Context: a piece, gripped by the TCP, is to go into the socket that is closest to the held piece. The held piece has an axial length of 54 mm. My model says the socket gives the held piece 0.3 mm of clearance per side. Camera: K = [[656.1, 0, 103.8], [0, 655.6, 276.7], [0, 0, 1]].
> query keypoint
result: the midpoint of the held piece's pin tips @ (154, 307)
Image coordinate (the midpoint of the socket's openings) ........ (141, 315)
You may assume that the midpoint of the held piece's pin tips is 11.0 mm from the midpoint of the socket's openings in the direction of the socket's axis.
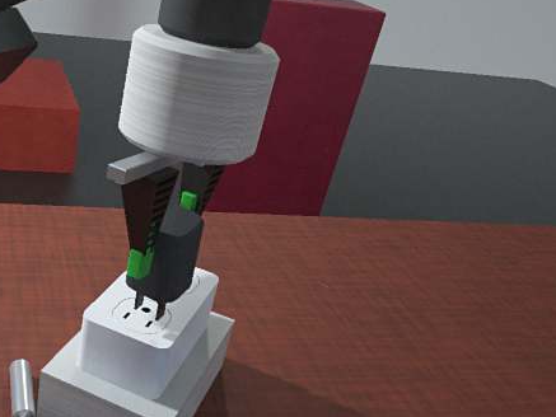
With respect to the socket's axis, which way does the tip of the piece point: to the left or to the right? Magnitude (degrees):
right, 1 degree
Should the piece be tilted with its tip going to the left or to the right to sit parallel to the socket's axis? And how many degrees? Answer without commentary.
left, 1 degree
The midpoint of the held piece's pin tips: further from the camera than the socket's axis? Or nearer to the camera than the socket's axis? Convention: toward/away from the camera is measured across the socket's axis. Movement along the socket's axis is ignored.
nearer
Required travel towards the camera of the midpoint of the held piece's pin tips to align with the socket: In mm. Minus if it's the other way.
-7.5
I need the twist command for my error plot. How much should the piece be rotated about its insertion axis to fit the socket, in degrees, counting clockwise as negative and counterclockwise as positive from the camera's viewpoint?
8°
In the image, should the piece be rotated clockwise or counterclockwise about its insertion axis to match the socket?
counterclockwise
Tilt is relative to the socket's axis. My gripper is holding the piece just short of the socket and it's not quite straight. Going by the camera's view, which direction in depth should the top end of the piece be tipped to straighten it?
Away from the camera
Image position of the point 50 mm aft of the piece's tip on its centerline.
(168, 224)
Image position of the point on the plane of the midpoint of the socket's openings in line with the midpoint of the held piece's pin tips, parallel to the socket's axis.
(150, 325)
